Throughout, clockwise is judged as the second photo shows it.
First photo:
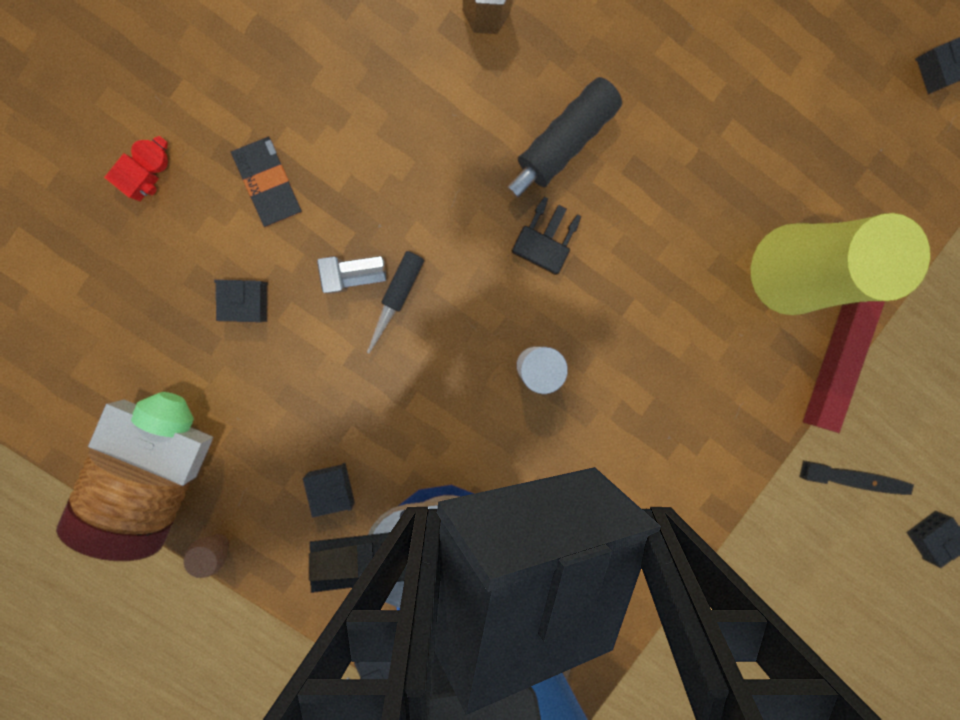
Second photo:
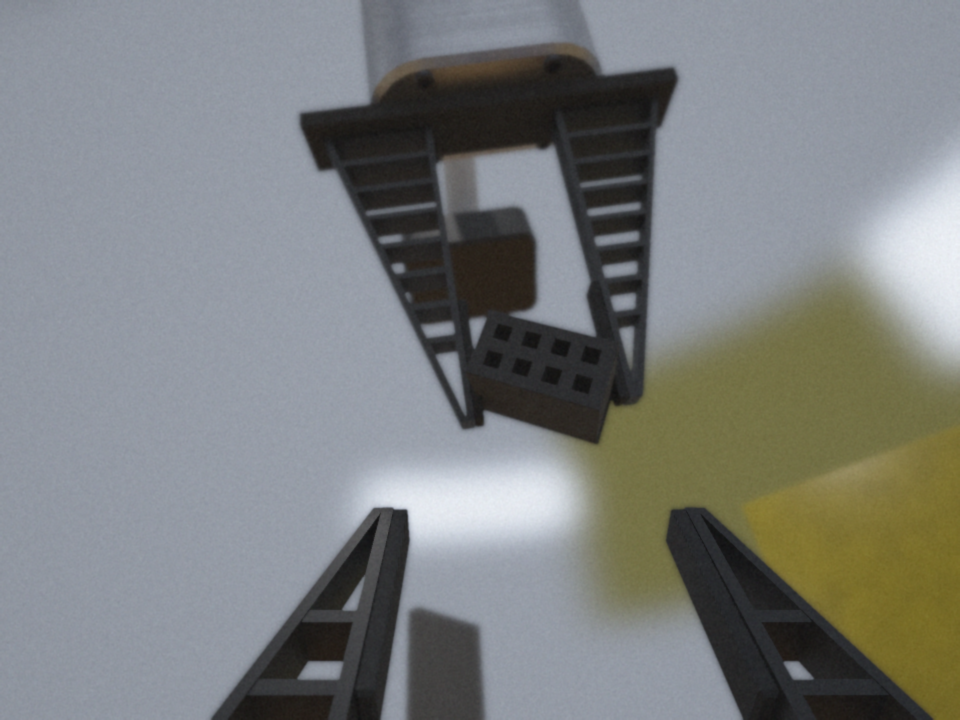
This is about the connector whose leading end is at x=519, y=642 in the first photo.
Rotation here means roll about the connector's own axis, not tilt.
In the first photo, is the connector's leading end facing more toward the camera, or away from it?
away
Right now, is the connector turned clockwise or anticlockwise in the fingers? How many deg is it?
clockwise, 28 degrees
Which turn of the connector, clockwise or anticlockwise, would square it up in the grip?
anticlockwise
